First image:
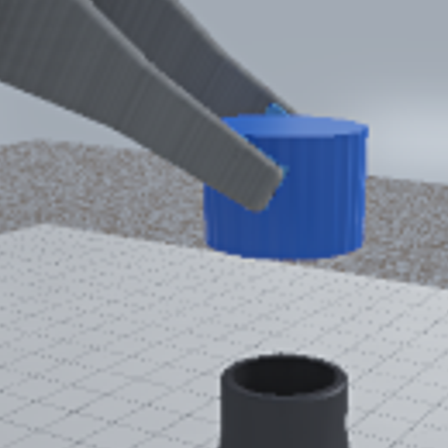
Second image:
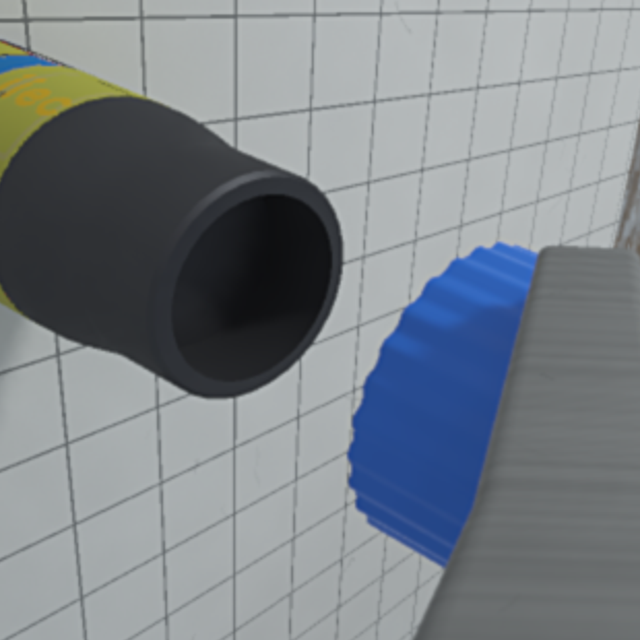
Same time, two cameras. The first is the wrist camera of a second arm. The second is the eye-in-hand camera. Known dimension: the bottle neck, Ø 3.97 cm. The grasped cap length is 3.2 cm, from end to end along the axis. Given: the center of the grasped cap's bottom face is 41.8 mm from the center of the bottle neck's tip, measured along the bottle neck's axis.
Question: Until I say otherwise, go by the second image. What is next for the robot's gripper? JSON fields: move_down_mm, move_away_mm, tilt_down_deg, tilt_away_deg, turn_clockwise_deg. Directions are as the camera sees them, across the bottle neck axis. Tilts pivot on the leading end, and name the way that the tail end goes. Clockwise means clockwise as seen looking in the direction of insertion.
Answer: {"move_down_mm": -0.2, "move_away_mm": 0.0, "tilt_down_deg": 0, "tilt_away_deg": 0, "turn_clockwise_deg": 0}
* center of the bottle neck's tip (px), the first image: (284, 375)
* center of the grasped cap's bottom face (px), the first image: (284, 240)
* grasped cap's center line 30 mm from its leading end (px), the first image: (284, 131)
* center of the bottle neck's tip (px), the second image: (258, 289)
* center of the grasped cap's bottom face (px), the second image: (460, 390)
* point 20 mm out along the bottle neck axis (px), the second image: (350, 334)
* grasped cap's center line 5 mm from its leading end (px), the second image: (487, 403)
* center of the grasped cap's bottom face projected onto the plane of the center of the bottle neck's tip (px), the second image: (258, 291)
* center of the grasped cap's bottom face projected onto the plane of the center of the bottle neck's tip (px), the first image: (283, 375)
